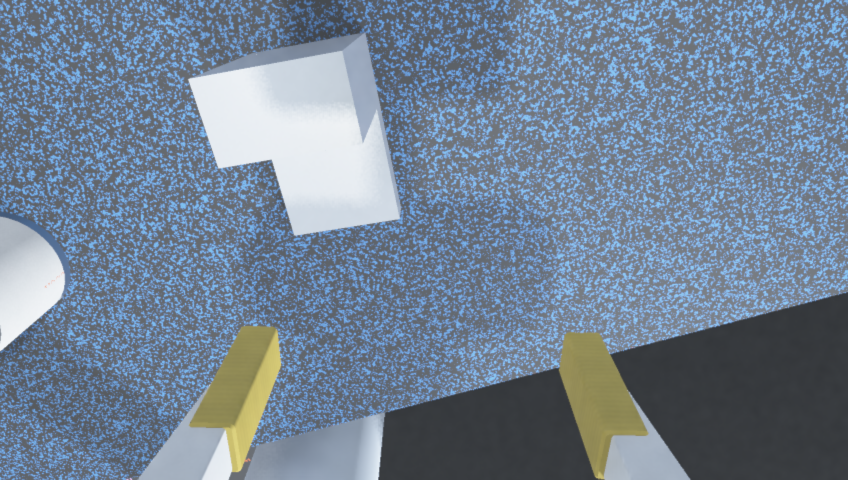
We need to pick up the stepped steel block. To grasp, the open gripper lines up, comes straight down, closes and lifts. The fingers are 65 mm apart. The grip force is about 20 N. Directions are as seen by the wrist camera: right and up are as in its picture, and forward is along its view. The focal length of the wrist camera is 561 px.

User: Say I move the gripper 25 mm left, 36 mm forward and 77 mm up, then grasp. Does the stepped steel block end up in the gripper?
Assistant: No.
